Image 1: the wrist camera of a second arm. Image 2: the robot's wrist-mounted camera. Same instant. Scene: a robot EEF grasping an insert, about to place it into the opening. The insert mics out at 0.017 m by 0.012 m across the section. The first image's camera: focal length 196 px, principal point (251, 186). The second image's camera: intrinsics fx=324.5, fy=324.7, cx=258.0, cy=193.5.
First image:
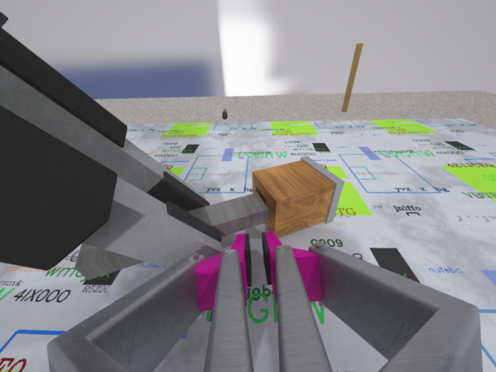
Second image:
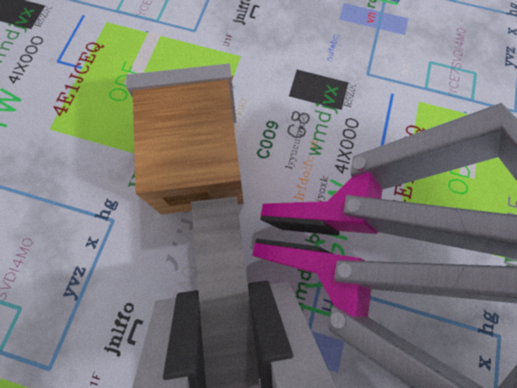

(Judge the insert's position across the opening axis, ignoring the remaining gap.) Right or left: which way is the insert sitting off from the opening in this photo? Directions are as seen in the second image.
right

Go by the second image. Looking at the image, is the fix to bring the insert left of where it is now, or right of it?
The fix is to bring it left.

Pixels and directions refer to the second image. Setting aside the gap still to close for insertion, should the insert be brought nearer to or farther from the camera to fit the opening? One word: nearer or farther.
farther

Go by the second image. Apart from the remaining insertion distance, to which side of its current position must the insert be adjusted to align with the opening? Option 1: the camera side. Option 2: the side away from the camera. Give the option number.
2
